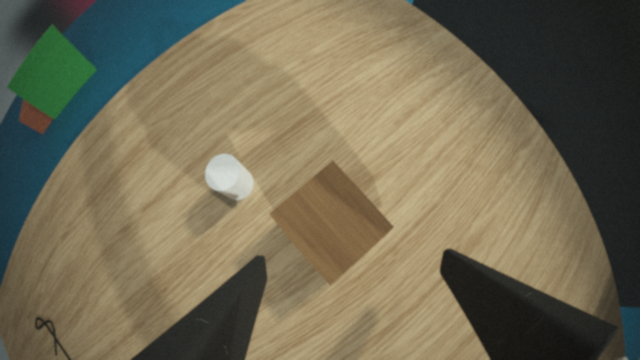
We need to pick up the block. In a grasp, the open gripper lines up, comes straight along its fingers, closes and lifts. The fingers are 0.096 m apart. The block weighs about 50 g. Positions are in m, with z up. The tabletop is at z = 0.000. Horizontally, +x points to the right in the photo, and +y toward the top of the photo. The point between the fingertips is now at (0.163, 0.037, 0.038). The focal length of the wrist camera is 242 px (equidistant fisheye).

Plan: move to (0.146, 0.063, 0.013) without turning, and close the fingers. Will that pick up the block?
Yes
